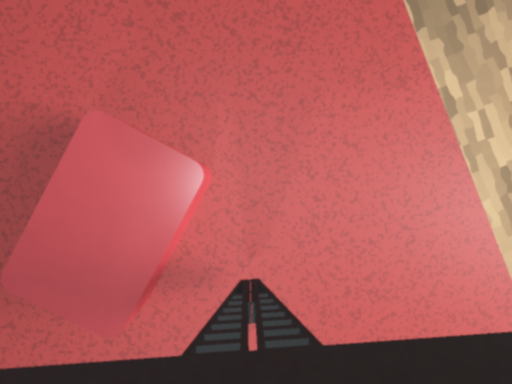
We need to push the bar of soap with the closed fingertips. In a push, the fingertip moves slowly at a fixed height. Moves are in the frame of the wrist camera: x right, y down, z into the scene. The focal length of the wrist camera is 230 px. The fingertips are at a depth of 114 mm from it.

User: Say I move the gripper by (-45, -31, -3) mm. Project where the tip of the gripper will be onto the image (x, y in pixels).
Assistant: (155, 225)

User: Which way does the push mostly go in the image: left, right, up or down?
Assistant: left

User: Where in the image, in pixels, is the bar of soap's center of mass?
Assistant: (119, 221)

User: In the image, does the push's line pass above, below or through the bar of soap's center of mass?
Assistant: Above it

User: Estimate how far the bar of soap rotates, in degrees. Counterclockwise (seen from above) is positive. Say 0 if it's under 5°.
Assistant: 11

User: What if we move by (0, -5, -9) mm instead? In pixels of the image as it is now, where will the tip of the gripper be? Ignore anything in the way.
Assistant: (249, 285)

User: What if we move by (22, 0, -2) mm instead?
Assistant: (296, 290)

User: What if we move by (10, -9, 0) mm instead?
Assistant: (269, 270)
